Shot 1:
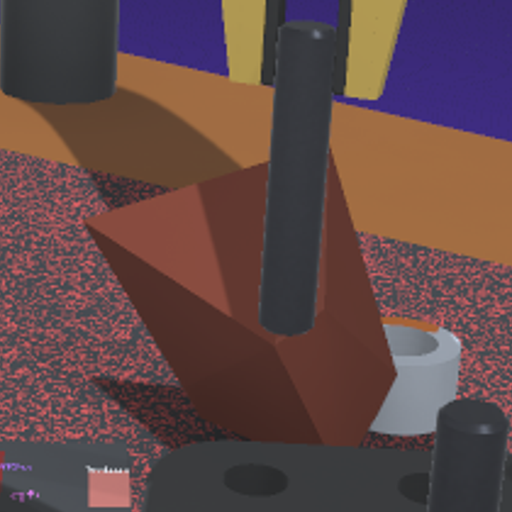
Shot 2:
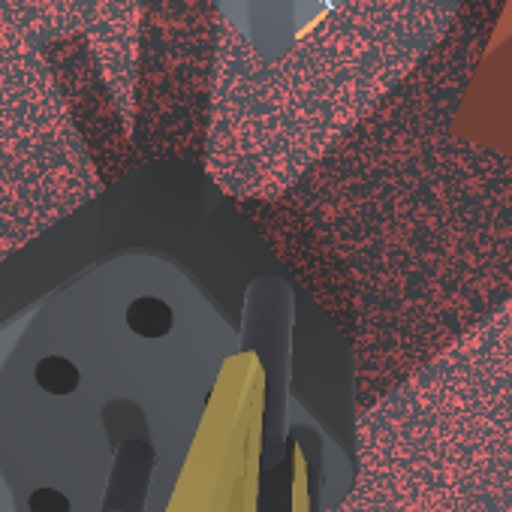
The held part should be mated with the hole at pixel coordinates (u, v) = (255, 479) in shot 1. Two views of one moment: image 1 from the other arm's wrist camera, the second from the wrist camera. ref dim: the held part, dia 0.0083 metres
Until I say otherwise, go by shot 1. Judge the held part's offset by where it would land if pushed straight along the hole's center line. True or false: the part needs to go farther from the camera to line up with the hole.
False
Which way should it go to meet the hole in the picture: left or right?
Left
